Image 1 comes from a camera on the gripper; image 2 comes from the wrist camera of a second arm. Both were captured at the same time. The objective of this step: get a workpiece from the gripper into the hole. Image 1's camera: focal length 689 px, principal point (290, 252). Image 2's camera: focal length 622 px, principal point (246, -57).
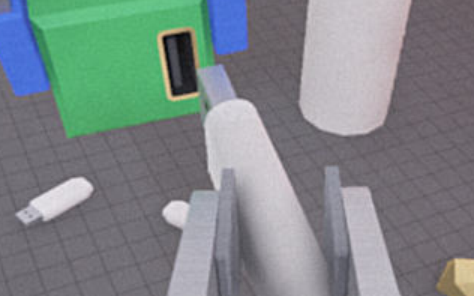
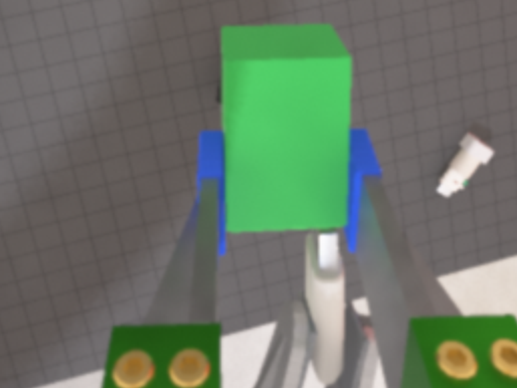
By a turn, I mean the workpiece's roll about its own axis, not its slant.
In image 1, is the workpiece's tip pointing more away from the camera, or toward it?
Away
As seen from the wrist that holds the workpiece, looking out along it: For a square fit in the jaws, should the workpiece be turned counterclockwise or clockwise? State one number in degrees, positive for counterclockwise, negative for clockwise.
2
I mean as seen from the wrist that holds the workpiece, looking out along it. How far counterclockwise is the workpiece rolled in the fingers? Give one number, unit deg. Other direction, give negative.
-2
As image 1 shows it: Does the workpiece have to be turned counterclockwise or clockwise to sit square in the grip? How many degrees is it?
Counterclockwise, 2°
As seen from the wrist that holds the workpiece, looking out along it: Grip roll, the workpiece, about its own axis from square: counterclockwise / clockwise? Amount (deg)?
Clockwise, 2°
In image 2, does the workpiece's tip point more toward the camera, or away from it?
Toward
